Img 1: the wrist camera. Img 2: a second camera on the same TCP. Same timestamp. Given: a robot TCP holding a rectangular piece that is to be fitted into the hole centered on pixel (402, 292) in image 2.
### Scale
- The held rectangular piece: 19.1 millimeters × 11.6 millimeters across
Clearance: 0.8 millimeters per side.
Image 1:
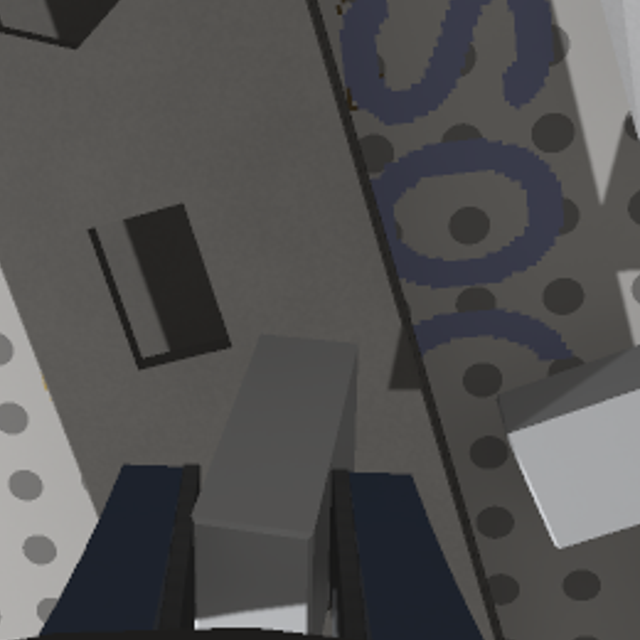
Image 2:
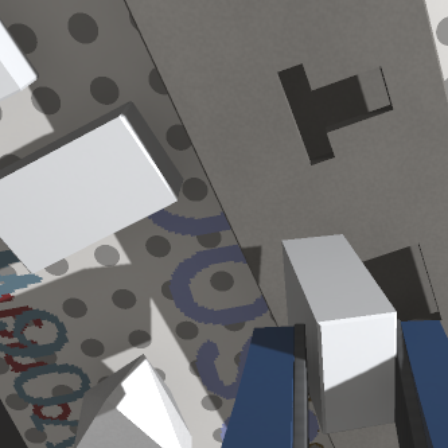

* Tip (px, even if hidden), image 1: [308, 405]
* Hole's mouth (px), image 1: [160, 288]
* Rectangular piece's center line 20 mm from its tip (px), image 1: [279, 506]
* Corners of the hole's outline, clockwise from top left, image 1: [87, 229], [183, 202], [232, 347], [138, 370]
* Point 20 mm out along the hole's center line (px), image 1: [137, 354]
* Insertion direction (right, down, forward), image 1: [0.14, -0.32, 0.94]
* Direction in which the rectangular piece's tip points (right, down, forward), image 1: [0.27, -0.41, 0.87]
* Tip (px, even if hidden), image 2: [314, 283]
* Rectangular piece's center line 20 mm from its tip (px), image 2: [336, 328]
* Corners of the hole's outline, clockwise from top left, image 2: [359, 262], [418, 242], [441, 320], [387, 338]
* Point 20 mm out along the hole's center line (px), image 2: [419, 343]
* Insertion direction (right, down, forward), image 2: [-0.12, -0.52, 0.85]
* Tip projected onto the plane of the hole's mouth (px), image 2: [311, 256]
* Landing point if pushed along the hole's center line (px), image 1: [310, 364]
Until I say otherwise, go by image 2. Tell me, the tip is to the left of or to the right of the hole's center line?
Left
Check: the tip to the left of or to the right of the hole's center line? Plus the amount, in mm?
17.1 mm left
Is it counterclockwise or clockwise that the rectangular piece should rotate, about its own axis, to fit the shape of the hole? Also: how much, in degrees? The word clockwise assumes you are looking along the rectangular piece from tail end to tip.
17° counterclockwise
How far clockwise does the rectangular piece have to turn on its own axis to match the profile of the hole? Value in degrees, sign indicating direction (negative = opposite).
-17
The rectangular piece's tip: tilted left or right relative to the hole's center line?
Left
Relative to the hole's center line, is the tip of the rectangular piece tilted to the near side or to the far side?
Far side
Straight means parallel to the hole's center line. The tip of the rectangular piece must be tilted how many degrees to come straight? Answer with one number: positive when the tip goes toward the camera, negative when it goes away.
+4°
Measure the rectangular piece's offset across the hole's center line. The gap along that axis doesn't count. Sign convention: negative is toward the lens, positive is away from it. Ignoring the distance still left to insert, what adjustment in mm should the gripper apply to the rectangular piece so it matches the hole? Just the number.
13.6
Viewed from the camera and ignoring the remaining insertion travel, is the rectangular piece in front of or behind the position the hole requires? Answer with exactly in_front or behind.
in_front
